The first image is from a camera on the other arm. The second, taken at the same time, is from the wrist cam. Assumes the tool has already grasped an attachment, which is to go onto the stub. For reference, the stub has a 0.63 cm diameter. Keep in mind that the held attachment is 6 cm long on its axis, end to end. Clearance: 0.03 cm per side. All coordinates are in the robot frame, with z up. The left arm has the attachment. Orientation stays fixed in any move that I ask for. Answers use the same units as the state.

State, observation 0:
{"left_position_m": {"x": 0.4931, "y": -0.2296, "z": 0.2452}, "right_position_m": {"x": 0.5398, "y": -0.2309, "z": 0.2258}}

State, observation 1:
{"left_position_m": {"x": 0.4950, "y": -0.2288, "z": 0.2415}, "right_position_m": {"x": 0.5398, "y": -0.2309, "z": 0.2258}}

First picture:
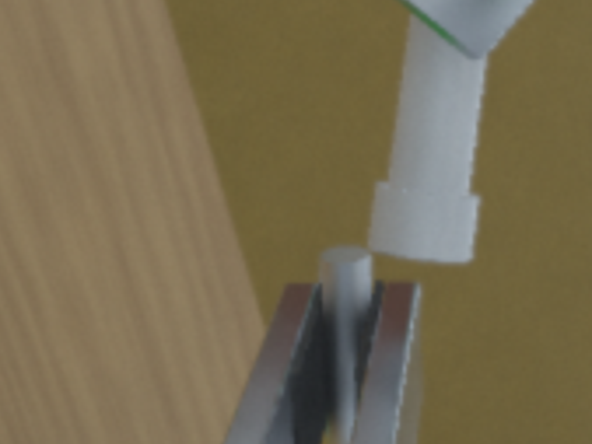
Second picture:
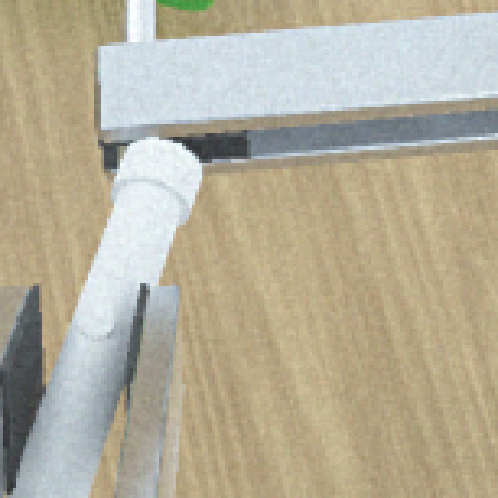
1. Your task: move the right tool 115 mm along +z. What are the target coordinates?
{"x": 0.5398, "y": -0.2309, "z": 0.3408}
